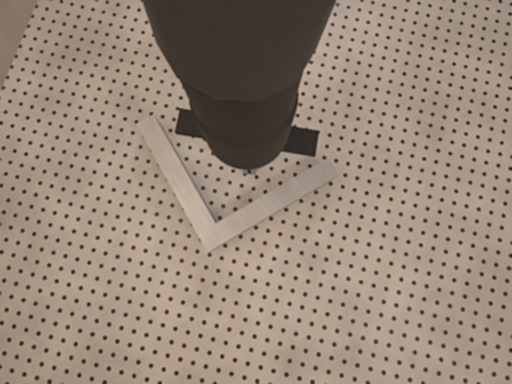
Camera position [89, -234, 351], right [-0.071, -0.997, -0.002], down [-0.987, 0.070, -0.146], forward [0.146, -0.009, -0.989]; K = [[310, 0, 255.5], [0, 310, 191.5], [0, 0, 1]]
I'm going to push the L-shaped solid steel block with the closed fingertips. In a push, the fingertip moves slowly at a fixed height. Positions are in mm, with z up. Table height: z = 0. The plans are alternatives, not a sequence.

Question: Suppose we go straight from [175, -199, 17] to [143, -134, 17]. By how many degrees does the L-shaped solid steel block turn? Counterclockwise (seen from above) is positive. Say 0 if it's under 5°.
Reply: 16

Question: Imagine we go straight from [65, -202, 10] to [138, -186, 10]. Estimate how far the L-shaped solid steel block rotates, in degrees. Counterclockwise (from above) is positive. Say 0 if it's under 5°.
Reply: -25
